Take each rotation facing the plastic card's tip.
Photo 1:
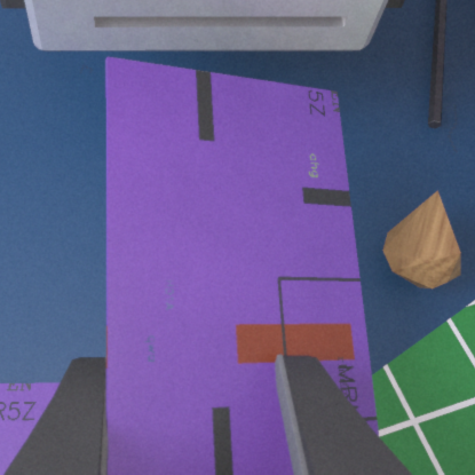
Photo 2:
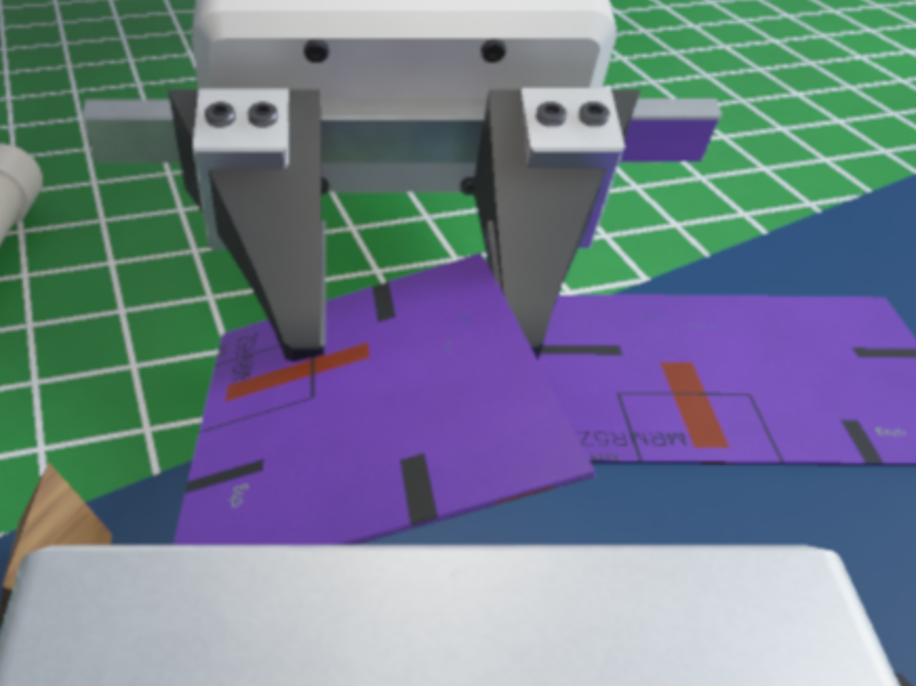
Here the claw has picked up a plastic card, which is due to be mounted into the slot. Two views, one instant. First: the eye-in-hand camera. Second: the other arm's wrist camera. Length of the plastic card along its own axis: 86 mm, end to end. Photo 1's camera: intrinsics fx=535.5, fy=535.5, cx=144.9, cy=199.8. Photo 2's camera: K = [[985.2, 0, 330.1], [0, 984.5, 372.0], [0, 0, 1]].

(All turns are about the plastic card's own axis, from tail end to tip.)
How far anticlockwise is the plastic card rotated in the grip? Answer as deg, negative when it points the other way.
18.1
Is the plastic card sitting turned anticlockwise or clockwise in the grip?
Anticlockwise
